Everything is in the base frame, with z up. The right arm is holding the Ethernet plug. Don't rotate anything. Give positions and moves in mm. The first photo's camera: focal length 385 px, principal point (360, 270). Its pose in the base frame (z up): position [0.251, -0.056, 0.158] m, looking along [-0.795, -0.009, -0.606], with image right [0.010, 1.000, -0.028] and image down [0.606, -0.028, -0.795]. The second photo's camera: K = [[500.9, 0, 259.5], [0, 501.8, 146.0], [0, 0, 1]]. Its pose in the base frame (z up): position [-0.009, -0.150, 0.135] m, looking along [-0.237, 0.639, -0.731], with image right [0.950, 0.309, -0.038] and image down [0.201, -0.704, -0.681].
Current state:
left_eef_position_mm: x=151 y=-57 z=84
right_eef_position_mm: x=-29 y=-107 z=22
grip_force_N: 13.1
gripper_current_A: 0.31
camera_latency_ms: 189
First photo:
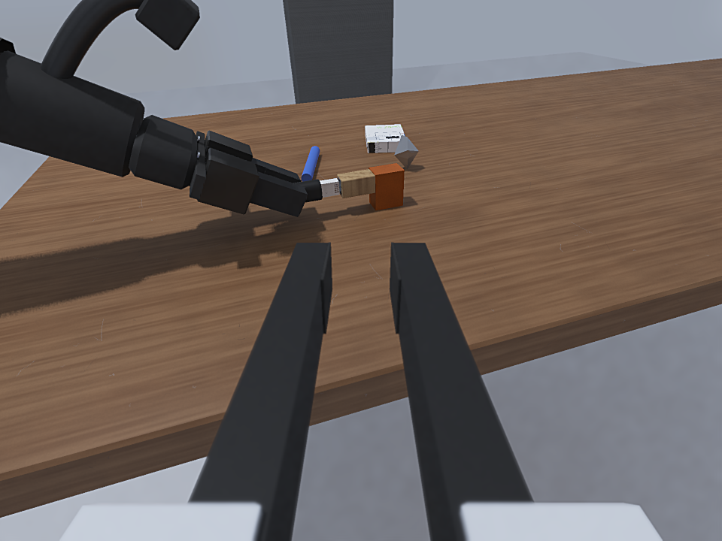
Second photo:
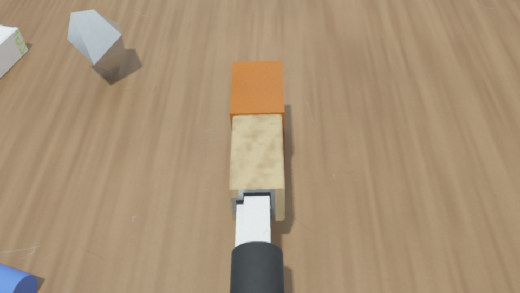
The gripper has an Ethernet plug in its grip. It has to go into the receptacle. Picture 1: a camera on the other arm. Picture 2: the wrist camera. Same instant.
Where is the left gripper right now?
x=151 y=-57 z=84
